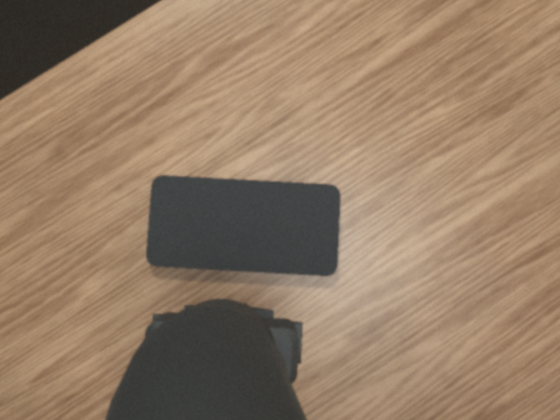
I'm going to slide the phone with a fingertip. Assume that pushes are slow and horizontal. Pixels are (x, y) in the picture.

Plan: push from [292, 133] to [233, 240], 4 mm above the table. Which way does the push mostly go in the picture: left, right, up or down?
down

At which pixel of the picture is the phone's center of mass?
[244, 225]

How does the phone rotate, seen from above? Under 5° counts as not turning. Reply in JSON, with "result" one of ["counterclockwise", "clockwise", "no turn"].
{"result": "no turn"}
